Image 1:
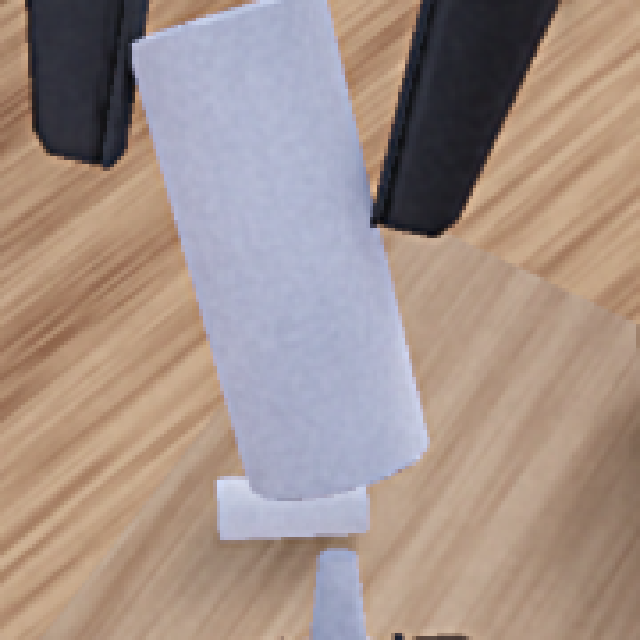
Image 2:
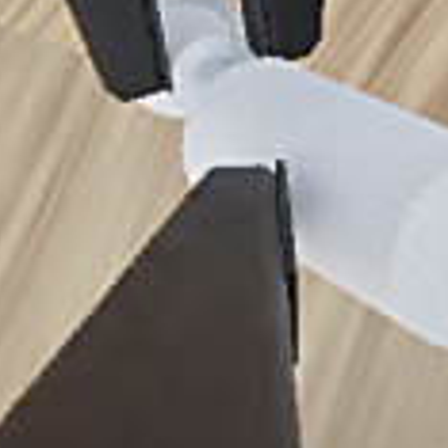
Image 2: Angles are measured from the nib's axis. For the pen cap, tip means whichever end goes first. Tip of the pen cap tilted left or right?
Left
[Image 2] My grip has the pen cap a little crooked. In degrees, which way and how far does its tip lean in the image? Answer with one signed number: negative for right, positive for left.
13°
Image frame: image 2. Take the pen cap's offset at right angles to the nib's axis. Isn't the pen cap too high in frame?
No
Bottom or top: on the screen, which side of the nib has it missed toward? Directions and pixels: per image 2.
bottom
